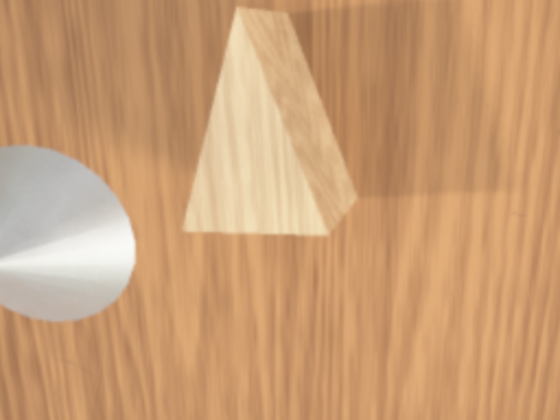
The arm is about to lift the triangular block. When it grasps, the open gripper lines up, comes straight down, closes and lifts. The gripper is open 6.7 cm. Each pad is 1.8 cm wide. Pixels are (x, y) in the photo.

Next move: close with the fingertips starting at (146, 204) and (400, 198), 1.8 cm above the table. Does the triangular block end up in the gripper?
Yes
